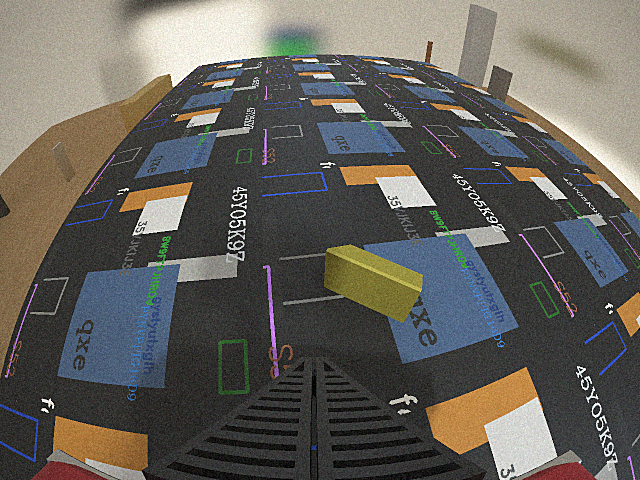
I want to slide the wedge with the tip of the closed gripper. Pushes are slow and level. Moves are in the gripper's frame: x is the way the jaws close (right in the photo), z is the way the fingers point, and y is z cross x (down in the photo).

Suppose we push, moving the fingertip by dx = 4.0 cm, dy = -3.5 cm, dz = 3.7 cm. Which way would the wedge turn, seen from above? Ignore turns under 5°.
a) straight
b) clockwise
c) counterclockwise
c
